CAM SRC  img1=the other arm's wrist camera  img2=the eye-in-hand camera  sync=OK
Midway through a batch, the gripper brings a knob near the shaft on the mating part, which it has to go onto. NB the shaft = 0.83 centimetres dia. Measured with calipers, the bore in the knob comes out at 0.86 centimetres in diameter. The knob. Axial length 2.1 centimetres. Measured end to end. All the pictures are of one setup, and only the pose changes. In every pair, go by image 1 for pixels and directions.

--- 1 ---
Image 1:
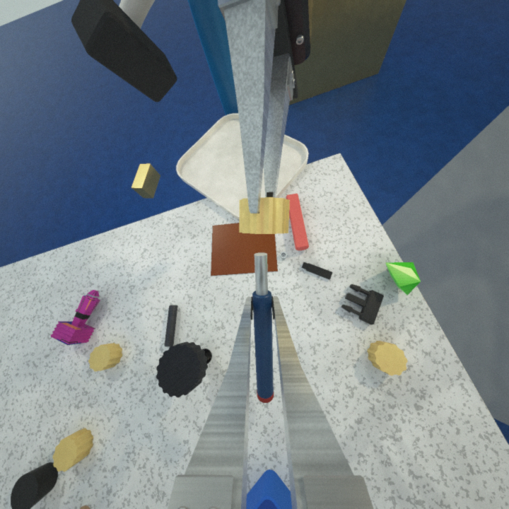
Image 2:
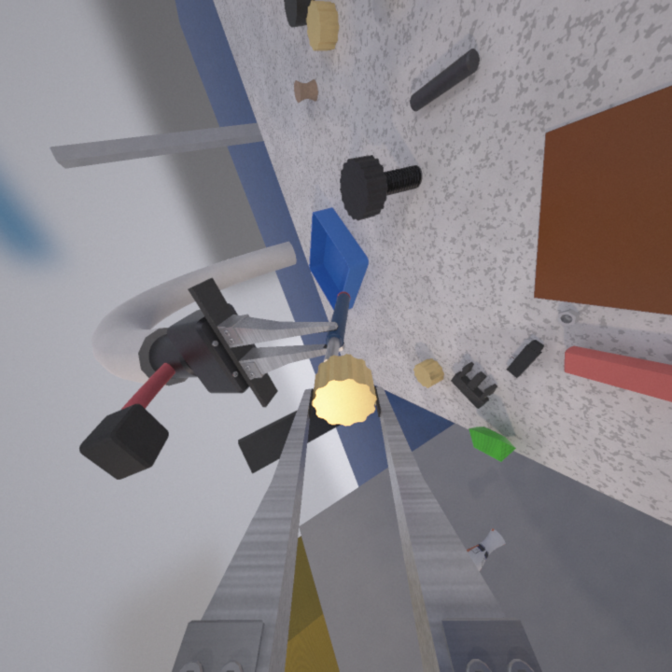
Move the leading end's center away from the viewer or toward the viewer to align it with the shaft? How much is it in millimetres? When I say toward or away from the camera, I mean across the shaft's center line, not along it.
9.3 mm toward
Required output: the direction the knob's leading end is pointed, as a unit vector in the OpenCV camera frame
[-0.01, 0.99, 0.16]

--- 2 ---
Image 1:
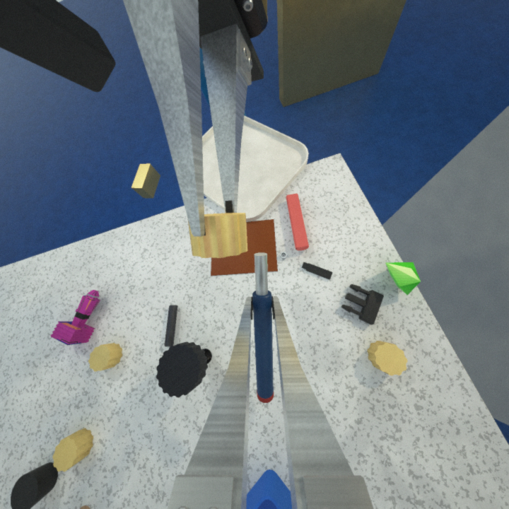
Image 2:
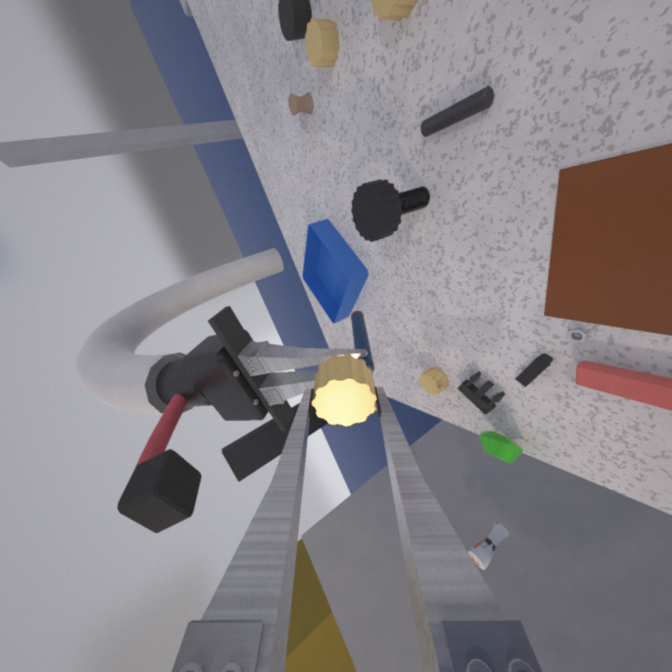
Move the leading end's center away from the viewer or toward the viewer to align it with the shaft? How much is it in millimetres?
7.5 mm away
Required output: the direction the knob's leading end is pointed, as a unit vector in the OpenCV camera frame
[0.04, 0.97, 0.25]

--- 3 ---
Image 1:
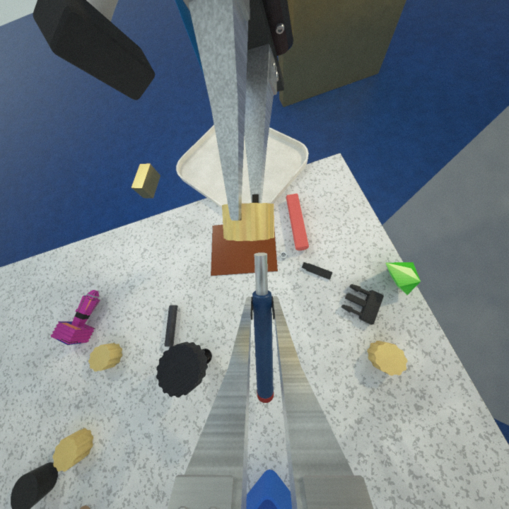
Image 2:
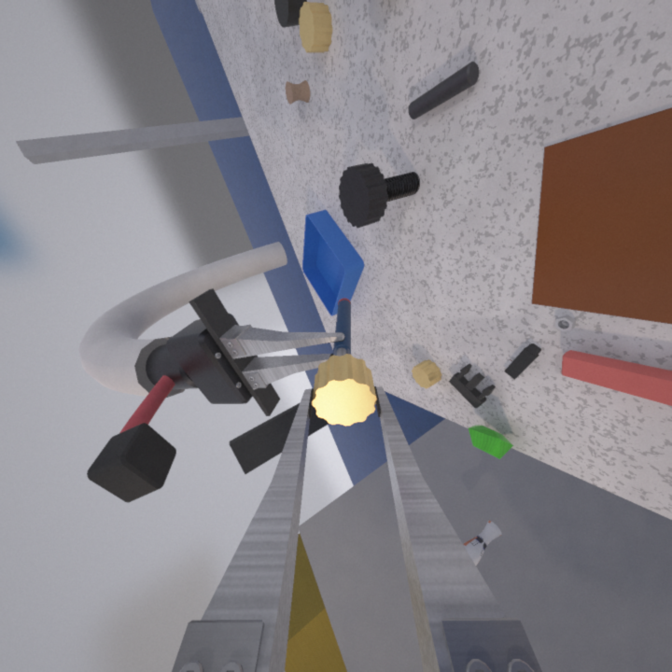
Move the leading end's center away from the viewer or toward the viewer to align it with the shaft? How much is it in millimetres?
4.8 mm toward
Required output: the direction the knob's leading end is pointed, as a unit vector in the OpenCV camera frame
[0.02, 0.98, 0.21]

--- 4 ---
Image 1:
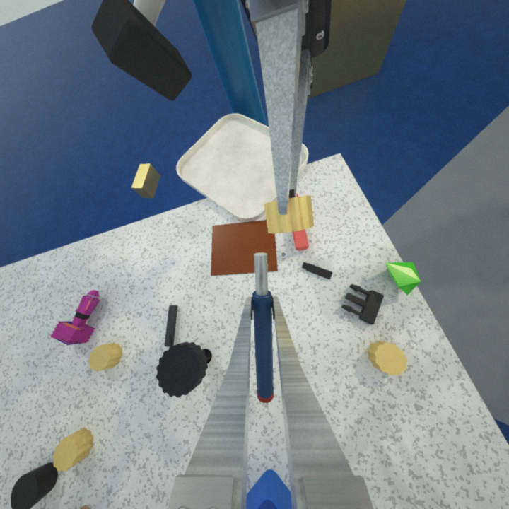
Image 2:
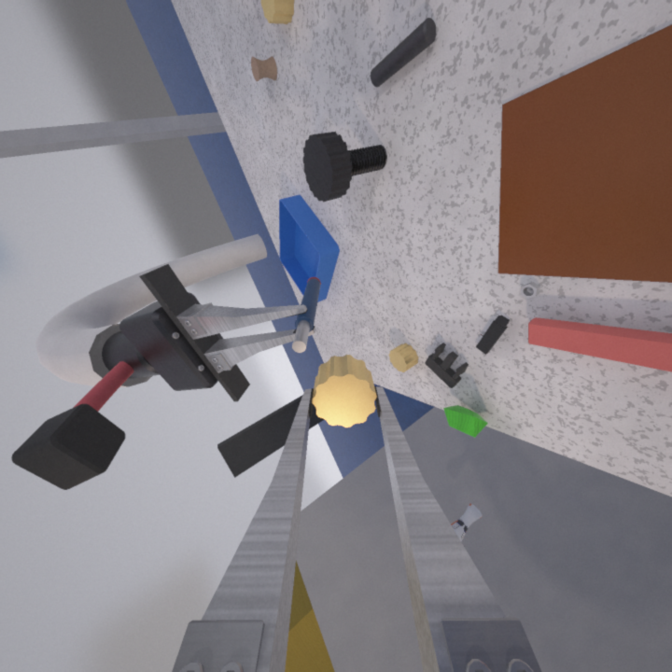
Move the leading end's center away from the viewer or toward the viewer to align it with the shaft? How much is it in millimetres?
22.2 mm toward
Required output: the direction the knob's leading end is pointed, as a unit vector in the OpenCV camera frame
[0.17, 0.96, 0.21]

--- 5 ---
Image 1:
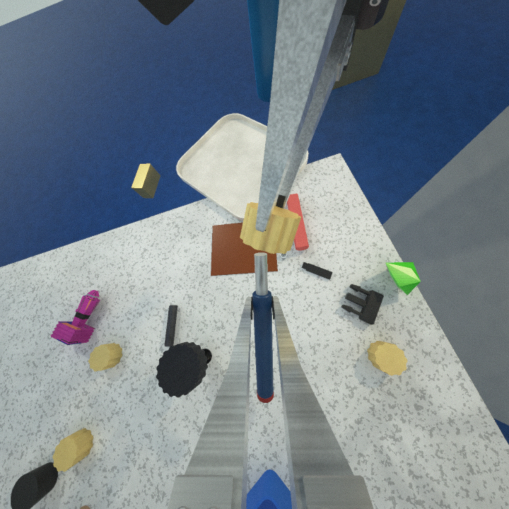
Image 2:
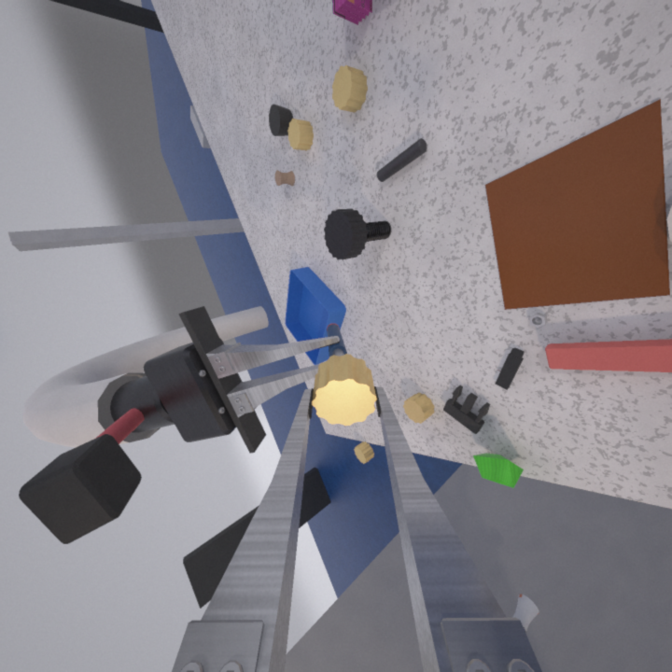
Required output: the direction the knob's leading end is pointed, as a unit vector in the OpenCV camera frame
[-0.22, 0.89, 0.39]
